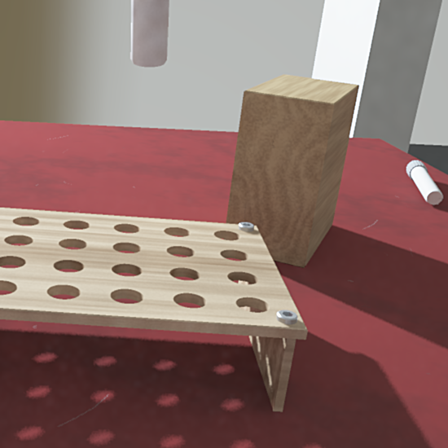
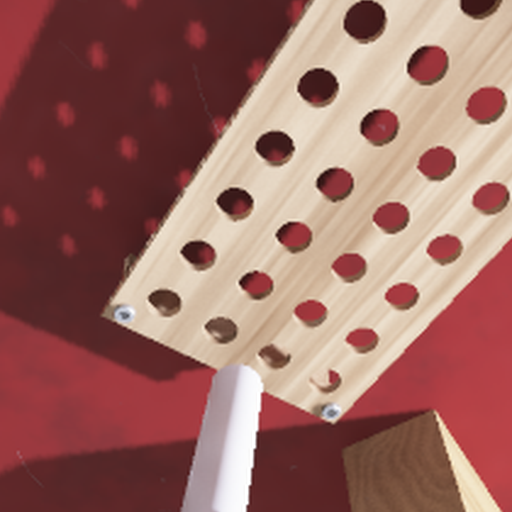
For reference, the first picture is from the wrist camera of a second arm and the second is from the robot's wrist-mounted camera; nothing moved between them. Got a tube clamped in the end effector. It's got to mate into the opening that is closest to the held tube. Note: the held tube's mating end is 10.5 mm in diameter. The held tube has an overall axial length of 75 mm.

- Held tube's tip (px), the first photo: (148, 62)
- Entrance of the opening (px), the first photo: (127, 296)
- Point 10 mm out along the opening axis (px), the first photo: (129, 268)
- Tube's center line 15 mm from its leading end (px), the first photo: (150, 9)
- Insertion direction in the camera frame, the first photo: [-0.07, 0.93, 0.36]
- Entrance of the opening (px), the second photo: (234, 204)
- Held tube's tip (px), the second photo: (237, 383)
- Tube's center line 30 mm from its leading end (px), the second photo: (219, 479)
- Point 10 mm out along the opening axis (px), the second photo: (234, 222)
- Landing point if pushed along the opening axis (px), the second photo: (235, 207)
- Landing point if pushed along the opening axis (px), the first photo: (129, 295)
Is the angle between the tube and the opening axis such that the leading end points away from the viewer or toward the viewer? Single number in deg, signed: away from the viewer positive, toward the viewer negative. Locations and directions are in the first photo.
10
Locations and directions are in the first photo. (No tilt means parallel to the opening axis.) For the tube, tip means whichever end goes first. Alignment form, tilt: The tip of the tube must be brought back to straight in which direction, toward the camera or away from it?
The tip must be brought back 10° toward the camera.
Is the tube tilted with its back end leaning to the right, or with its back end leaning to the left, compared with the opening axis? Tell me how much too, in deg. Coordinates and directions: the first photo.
Left, 3°
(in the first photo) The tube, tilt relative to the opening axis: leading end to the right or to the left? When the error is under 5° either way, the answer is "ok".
ok
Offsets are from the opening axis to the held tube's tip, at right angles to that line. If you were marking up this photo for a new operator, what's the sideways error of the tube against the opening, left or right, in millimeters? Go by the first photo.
Right, 0.7 mm
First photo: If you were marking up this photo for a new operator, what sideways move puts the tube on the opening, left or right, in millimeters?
Left, 0.7 mm
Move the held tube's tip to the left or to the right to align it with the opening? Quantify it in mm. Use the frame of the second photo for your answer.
Left, 0.2 mm
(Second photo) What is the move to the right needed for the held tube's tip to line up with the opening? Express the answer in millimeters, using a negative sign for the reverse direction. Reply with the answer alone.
-0.2
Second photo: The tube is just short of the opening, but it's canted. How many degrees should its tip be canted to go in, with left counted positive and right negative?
+6°
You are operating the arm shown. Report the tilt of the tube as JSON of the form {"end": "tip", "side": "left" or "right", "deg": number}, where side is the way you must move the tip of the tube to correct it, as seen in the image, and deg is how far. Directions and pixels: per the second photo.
{"end": "tip", "side": "left", "deg": 6}
